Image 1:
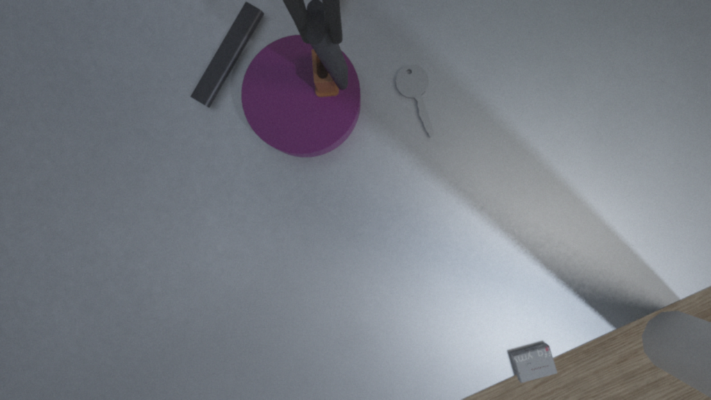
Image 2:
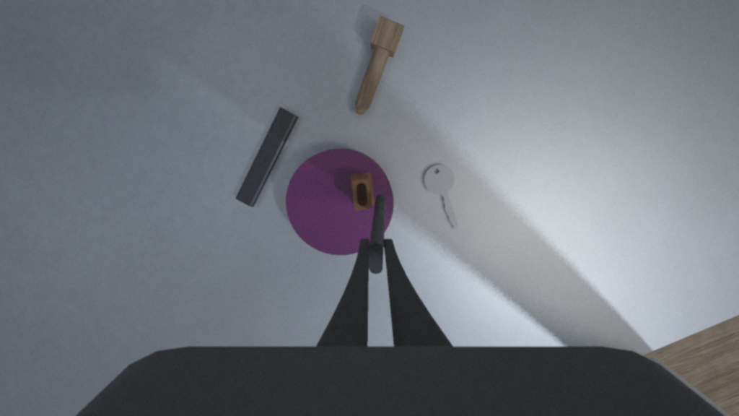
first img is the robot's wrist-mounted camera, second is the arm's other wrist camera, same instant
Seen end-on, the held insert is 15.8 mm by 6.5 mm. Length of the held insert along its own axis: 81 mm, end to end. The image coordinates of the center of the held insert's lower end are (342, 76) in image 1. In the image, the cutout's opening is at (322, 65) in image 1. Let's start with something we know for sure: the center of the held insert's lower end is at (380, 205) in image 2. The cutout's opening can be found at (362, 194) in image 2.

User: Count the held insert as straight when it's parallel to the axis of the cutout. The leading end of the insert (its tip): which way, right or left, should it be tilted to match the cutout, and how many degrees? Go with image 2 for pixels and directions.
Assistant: Left, 3°

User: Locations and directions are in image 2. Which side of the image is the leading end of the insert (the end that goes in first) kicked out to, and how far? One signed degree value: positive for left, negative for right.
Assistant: -3°

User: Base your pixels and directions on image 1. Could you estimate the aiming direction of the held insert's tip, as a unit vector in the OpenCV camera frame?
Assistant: [0.08, -0.10, 0.99]

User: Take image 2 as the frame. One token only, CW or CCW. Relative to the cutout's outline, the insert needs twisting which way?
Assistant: CCW

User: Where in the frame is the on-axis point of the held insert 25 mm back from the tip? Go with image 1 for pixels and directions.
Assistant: (336, 65)

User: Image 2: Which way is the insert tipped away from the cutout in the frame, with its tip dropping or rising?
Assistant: rising

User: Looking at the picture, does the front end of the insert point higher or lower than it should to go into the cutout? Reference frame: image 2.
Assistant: higher

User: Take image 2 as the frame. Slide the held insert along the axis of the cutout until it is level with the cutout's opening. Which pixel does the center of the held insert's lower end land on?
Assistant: (380, 205)

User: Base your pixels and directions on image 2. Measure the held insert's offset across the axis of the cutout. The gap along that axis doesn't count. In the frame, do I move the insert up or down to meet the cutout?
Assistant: up

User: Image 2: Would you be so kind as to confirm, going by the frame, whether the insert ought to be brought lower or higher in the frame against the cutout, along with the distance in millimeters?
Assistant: Higher, 7.2 mm

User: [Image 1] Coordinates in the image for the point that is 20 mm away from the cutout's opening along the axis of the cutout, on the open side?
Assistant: (317, 50)

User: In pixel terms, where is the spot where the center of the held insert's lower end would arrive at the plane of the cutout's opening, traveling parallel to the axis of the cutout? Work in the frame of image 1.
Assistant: (342, 77)

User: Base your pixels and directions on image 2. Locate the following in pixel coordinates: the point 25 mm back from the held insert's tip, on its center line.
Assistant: (379, 217)

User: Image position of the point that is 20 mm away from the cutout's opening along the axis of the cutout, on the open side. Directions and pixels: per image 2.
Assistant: (361, 200)

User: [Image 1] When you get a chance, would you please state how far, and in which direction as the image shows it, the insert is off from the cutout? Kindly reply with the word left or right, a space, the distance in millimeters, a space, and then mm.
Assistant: right 10.2 mm

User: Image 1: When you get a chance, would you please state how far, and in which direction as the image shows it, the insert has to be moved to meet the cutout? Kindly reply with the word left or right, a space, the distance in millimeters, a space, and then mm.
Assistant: left 10.2 mm
